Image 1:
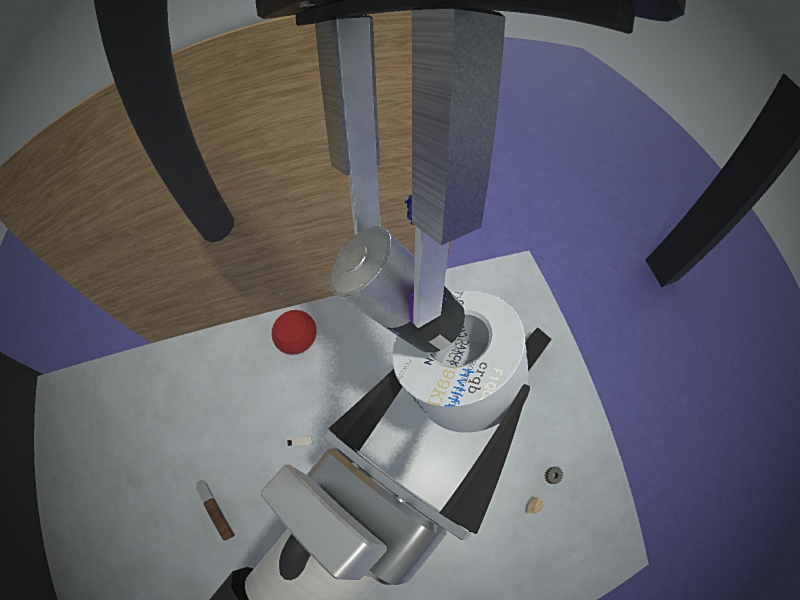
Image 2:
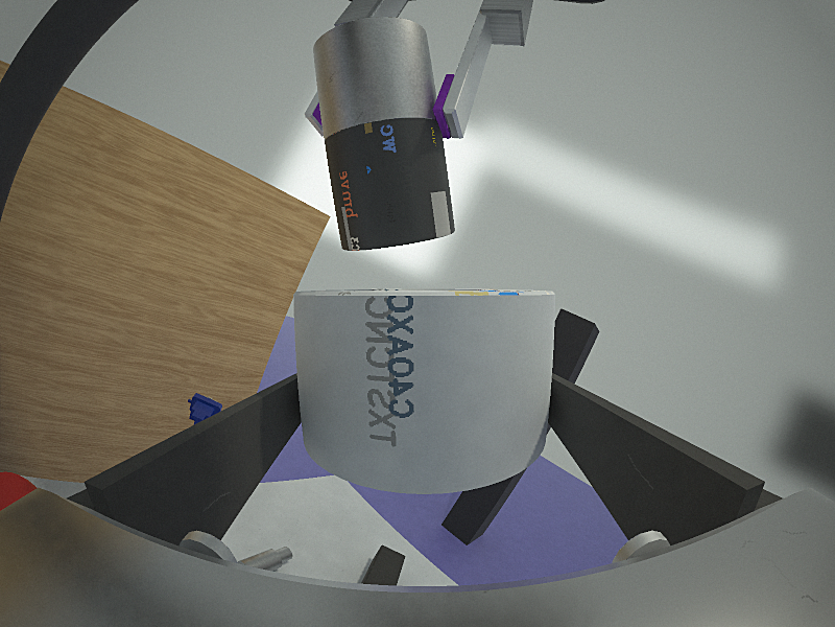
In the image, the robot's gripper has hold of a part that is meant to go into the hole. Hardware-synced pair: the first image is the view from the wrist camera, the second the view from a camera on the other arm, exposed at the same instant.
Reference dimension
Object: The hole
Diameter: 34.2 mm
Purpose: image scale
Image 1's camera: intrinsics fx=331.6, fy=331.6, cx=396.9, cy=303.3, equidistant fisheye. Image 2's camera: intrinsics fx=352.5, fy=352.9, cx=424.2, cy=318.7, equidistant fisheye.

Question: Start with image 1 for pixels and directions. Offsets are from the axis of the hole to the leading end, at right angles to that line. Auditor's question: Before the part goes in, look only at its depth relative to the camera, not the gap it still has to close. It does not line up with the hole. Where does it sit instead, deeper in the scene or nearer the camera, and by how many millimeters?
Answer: Deeper in the scene, 3 mm

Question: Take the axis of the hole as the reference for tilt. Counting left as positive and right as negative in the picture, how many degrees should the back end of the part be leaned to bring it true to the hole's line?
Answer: -16°

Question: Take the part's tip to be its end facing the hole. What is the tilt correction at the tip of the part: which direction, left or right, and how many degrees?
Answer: Left, 16°

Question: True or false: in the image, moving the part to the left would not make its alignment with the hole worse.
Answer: False

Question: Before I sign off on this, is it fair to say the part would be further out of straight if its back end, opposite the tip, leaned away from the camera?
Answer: No

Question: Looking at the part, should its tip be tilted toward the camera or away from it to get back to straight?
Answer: toward
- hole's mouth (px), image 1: (457, 337)
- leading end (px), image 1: (436, 323)
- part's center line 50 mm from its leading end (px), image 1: (374, 273)
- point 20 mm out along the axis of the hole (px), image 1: (448, 314)
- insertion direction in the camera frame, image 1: [0.36, 0.63, 0.69]
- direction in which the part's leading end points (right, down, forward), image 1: [0.59, 0.45, 0.67]
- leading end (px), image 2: (398, 239)
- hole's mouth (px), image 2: (422, 289)
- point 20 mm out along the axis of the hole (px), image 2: (421, 223)
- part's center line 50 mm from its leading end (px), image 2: (374, 74)
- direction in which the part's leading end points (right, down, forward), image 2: [0.14, 0.93, 0.34]
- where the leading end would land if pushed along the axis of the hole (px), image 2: (398, 289)
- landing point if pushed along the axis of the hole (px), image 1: (443, 338)

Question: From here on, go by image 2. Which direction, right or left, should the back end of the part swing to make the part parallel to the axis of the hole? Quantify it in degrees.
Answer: right, 8 degrees

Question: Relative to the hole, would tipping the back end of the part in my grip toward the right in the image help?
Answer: Yes

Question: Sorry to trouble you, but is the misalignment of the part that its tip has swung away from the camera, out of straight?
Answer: Yes

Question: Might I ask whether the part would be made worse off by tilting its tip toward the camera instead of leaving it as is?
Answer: No
